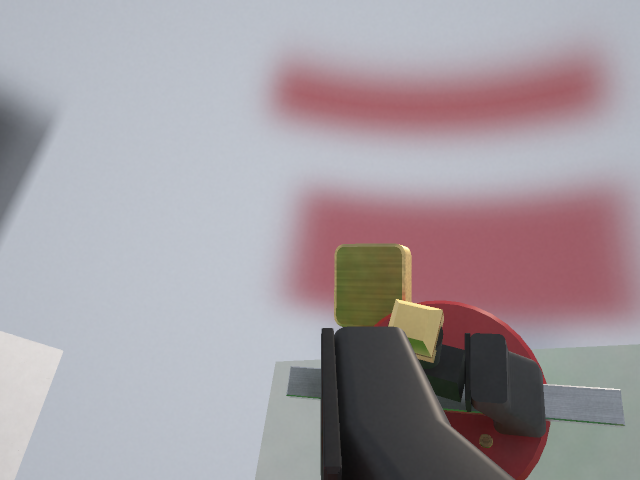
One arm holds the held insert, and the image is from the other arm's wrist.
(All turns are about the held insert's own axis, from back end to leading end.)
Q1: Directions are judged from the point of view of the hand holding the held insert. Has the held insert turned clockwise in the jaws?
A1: no

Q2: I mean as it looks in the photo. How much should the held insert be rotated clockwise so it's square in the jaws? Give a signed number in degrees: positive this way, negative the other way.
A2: -12

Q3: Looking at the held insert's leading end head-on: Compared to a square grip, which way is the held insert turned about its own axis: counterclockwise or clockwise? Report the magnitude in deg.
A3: 12° clockwise
